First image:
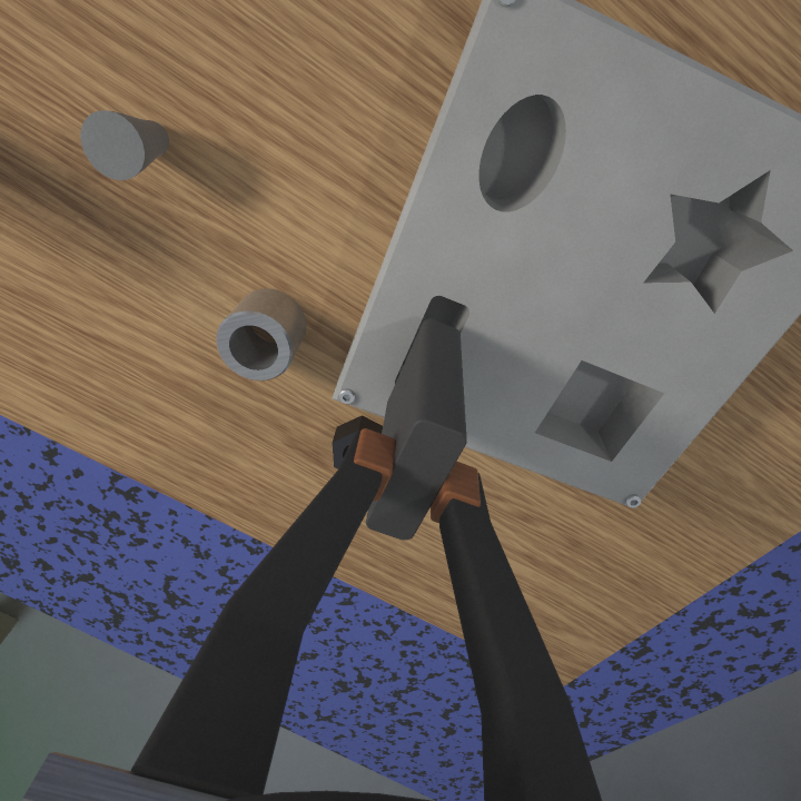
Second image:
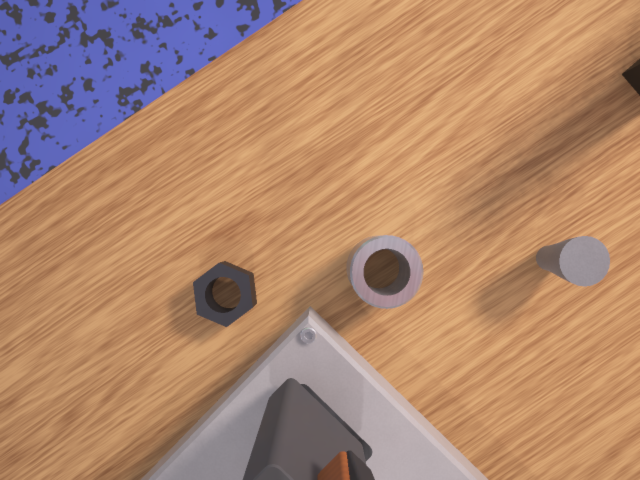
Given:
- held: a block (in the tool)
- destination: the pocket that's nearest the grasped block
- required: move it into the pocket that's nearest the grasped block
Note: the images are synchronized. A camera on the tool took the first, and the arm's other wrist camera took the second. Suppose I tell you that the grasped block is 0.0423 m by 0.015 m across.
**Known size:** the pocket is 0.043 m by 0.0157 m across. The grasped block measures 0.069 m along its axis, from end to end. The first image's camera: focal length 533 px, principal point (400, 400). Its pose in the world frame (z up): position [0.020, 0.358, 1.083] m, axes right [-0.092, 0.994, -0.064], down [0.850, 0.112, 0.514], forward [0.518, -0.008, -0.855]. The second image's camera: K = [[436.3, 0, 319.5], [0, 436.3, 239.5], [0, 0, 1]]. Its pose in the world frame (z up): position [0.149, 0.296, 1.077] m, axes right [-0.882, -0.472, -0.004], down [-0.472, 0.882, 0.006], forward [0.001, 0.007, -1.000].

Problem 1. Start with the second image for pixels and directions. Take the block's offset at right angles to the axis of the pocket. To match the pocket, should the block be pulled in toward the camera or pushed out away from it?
Pushed out
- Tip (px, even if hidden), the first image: (422, 370)
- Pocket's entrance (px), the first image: (430, 349)
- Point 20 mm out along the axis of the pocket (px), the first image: (429, 373)
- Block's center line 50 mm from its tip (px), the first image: (416, 446)
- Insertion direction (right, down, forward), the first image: [0.06, -0.51, 0.86]
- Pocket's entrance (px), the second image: (326, 429)
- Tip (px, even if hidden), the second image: (315, 424)
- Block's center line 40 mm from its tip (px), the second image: (314, 478)
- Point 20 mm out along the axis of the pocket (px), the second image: (326, 453)
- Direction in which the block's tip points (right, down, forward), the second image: [0.00, 0.00, 1.00]
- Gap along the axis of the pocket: 6.7 mm
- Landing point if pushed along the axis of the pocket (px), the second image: (315, 417)
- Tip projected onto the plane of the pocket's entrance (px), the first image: (422, 362)
